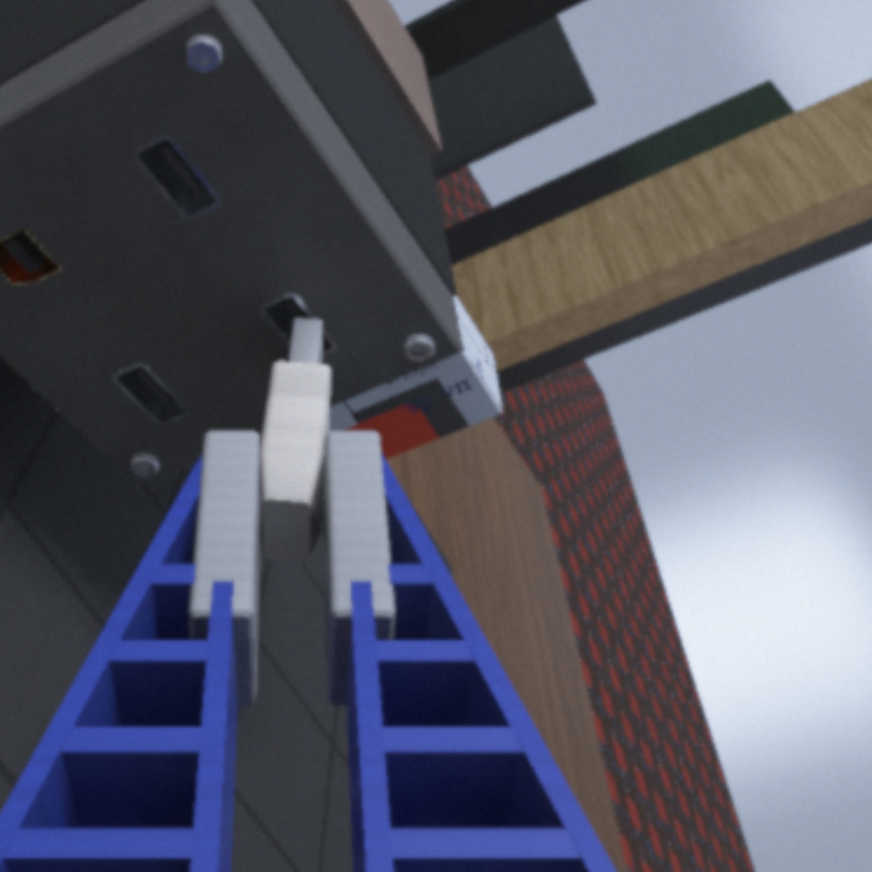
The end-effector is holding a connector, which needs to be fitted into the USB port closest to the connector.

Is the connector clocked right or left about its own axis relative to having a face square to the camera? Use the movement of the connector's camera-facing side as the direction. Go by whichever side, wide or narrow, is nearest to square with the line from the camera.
Left

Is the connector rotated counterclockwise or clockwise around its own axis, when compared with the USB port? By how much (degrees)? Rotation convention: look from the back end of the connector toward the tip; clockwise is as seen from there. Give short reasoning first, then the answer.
Across its tip, its midline runs from (294, 345) to (322, 347)
Matched to the USB port, that would run from (296, 350) to (320, 341)
So it's rolled about 31° clockwise
So: Clockwise, 31 deg

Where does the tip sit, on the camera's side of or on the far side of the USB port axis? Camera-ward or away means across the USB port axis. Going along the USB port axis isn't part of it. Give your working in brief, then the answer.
Tip at (308, 346), USB port at (298, 328)
Gap along the axis ≈ 1.5 mm
Pushed straight in, it lands at (308, 339)
Its miss has a component of 11.3 px away from the camera
Scale that way ≈ 4.68 px/mm
Offset = 11.3 / 4.68 = 2.4 mm
So: Far side

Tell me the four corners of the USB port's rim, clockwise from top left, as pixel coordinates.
(263, 308), (292, 295), (333, 347), (305, 359)

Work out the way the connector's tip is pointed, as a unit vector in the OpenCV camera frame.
[0.09, -0.59, 0.80]

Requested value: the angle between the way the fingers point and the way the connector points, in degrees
5 deg

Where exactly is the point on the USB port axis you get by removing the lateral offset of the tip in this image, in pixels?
(299, 334)

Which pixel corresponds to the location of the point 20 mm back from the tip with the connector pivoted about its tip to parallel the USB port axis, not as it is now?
(310, 443)
